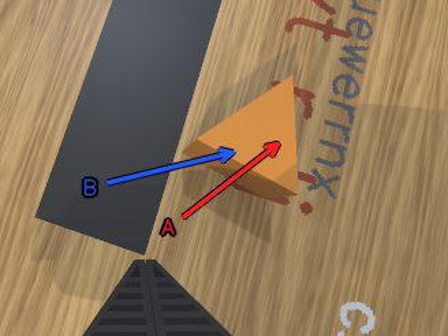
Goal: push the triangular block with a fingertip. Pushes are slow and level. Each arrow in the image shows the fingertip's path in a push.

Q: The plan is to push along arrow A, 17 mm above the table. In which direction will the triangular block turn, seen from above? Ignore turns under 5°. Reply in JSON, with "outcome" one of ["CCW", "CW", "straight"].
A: {"outcome": "CCW"}
